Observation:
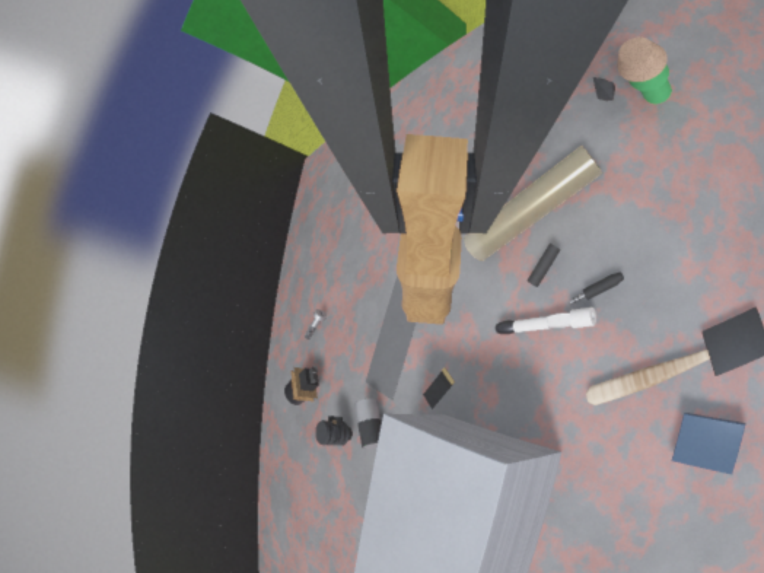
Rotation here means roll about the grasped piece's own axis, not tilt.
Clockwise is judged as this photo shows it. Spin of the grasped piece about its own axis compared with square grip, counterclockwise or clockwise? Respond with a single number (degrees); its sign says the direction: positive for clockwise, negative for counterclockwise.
5
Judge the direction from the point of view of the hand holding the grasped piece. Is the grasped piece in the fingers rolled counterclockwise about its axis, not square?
No
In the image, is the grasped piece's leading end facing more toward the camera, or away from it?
Away
